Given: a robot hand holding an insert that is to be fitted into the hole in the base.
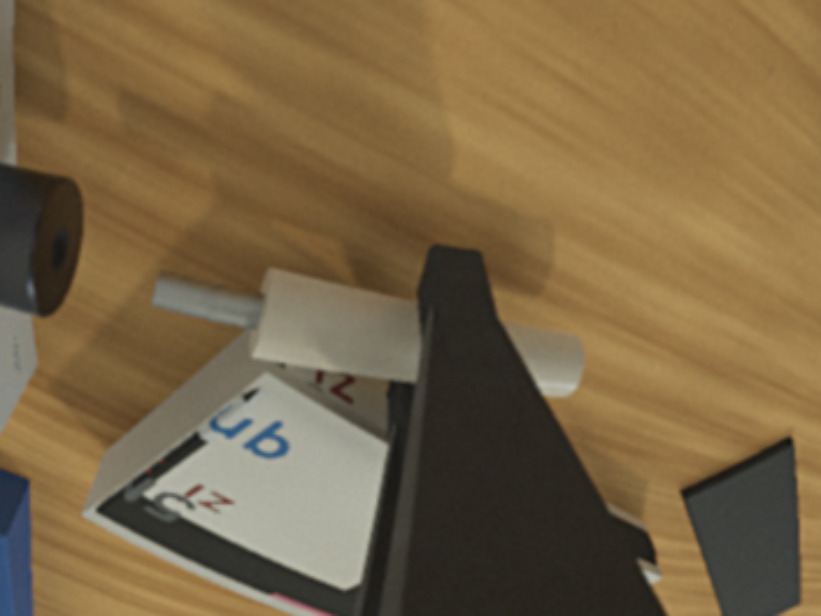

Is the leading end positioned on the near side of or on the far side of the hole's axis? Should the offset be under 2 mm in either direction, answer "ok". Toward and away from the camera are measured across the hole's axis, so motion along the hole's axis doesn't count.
Far side
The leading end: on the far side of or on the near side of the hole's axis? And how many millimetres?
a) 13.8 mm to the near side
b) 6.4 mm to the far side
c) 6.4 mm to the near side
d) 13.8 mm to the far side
b
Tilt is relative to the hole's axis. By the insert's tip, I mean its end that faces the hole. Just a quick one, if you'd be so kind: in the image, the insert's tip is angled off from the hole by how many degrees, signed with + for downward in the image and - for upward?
-3°
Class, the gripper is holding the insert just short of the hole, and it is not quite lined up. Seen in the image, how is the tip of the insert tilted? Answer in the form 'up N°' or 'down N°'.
up 3°
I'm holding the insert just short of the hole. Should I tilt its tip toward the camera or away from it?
Away from the camera.
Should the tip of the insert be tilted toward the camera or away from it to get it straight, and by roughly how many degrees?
Away from the camera, 9°
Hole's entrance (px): [60, 248]
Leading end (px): [156, 287]
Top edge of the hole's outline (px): [64, 226]
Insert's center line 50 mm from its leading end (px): [502, 356]
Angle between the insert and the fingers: 95 deg
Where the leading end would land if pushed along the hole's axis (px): [72, 269]
